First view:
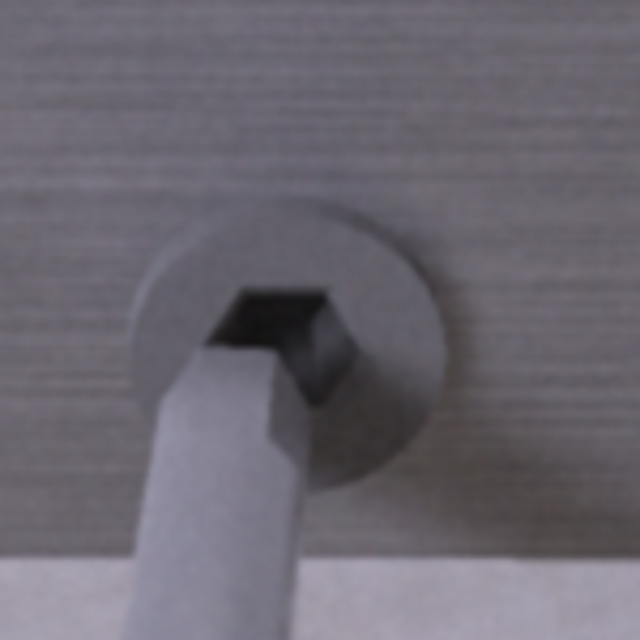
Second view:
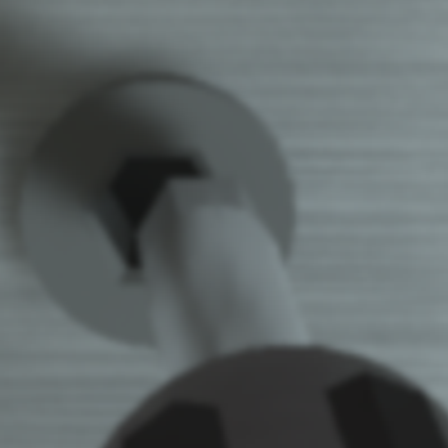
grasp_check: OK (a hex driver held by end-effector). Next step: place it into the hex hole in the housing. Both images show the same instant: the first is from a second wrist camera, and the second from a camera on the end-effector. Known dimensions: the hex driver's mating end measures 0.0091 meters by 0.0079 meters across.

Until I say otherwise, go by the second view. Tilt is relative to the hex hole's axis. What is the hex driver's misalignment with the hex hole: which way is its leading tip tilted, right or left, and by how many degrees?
Left, 6.2 degrees
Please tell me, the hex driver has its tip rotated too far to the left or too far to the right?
Too far to the left.
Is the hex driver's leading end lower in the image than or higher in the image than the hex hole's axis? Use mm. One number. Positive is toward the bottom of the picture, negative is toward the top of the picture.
0
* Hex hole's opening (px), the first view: (287, 358)
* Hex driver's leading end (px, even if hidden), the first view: (236, 402)
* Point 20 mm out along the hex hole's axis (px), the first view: (308, 552)
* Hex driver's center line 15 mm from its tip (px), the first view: (219, 547)
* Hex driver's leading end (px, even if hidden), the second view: (202, 231)
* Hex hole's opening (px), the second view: (158, 216)
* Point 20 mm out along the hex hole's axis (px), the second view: (141, 294)
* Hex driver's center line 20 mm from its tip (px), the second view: (224, 315)
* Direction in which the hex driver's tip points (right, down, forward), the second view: [-0.11, -0.18, 0.98]
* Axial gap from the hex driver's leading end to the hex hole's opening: 5 mm
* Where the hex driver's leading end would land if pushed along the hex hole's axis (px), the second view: (204, 214)
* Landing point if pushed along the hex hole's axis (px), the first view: (233, 360)
